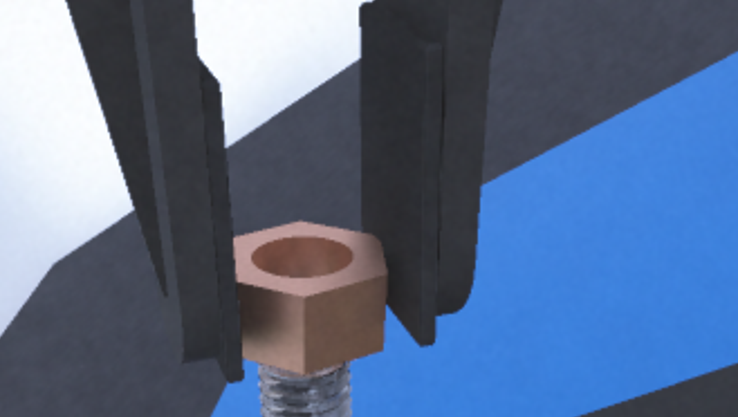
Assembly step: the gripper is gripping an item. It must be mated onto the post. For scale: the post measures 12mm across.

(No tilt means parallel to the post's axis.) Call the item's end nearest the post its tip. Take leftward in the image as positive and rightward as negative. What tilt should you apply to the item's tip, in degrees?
-3°

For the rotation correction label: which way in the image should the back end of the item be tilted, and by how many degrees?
Left, 3°
